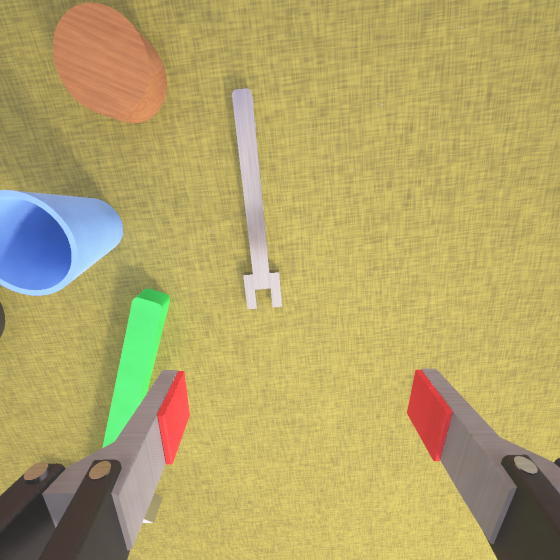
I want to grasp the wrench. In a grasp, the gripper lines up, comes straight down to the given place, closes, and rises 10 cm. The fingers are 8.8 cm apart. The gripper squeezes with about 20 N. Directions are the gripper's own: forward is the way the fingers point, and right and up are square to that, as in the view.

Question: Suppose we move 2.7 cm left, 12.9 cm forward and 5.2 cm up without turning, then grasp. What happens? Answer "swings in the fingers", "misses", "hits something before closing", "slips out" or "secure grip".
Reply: misses

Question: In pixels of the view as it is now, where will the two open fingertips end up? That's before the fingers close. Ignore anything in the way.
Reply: [192, 214] and [310, 215]
